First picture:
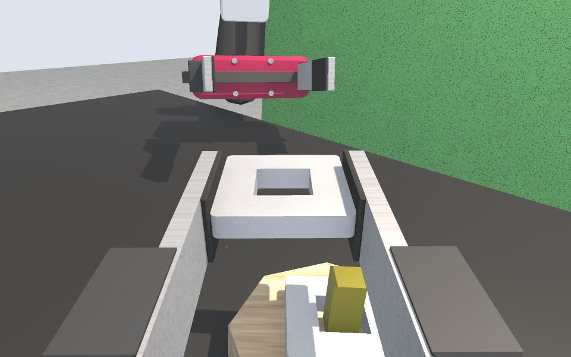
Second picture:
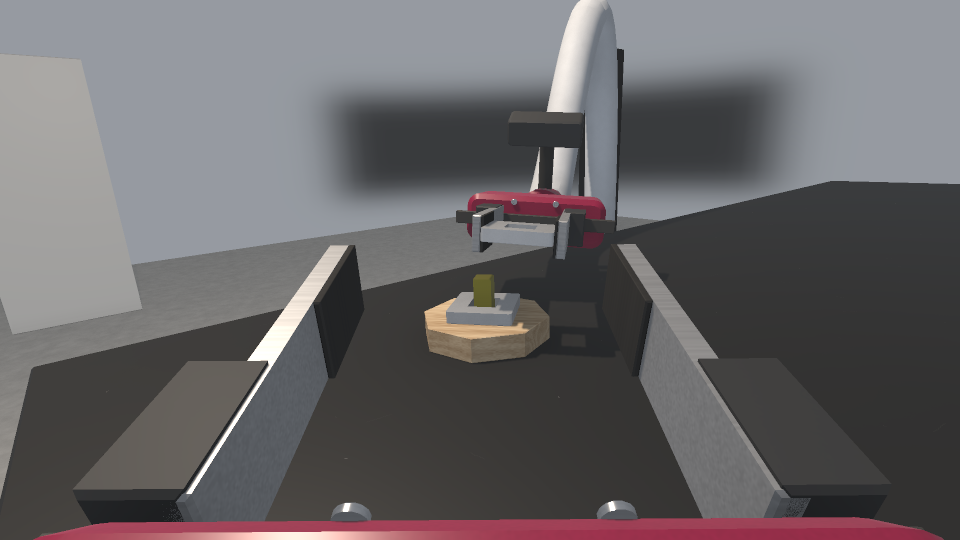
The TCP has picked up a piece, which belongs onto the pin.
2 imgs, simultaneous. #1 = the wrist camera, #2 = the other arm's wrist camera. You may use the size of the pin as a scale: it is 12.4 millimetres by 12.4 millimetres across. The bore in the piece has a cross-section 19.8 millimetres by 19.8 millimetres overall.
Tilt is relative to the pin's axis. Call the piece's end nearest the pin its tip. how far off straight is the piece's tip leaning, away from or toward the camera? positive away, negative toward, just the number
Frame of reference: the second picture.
-2°
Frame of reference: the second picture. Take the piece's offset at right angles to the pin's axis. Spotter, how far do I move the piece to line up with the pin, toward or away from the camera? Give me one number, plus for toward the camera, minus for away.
-10.1 mm
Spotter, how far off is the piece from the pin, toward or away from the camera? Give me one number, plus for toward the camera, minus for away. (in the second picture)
+10.1 mm
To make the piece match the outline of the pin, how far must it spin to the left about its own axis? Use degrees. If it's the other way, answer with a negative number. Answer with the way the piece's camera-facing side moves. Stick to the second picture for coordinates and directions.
0
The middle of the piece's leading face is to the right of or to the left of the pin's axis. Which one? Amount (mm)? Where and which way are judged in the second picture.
Right, 25.3 mm
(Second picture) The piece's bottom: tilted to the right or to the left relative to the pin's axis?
Left
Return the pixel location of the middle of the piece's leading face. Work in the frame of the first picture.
[283, 201]
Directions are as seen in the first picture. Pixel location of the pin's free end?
[348, 276]
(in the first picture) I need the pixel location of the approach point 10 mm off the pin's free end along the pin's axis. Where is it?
[351, 255]
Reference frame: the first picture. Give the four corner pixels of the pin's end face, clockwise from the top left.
[330, 265], [361, 267], [367, 288], [334, 286]
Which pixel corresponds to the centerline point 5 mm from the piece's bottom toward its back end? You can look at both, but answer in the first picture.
[283, 189]
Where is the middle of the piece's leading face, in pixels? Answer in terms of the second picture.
[520, 239]
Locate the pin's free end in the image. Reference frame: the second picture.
[483, 276]
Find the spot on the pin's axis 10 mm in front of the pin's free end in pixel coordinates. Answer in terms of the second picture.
[483, 262]
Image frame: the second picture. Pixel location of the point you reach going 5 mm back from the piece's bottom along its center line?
[520, 231]
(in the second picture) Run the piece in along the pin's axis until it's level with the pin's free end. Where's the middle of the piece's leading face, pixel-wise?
[520, 280]
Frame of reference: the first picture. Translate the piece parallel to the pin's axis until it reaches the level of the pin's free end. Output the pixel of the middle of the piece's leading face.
[278, 264]
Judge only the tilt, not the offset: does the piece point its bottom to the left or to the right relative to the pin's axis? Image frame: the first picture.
Right
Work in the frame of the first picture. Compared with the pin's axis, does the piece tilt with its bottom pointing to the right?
Yes
